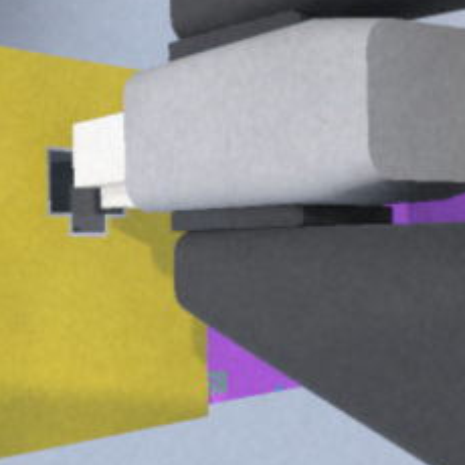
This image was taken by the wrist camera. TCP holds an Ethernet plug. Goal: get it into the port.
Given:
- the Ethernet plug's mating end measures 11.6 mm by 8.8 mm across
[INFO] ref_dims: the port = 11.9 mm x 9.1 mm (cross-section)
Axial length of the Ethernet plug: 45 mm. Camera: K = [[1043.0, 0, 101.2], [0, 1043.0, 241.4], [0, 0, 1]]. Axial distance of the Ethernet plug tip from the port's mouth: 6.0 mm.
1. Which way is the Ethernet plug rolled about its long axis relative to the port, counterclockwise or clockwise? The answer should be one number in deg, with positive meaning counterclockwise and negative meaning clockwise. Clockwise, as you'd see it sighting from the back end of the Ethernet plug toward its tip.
0
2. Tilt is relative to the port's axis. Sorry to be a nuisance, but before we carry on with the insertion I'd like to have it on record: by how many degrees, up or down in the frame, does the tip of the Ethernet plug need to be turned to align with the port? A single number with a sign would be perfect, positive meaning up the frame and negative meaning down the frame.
+2°
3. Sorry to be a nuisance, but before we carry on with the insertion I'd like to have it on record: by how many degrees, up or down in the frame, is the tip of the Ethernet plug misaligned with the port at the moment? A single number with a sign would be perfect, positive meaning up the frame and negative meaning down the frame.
-2°
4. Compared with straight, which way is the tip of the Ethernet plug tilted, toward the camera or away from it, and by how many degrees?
Away from the camera, 16°
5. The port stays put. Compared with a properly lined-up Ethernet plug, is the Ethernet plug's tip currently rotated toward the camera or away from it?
The tip is rotated 16° away from the camera.
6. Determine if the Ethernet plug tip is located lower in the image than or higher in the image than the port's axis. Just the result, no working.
higher
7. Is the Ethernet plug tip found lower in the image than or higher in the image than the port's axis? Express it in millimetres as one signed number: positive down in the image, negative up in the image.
-2.5
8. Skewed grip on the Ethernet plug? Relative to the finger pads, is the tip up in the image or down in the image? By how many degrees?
0 degrees
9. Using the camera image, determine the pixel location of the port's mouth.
(87, 183)
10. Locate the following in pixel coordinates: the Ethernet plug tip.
(119, 157)
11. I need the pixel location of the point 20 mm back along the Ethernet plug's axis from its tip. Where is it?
(230, 138)
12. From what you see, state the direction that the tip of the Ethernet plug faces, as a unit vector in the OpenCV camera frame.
[-0.50, 0.02, 0.87]
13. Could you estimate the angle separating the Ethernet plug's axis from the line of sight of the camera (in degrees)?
31
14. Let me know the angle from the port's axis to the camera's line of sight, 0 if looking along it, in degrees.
45
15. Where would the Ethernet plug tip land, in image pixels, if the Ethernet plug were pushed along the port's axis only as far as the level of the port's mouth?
(81, 161)
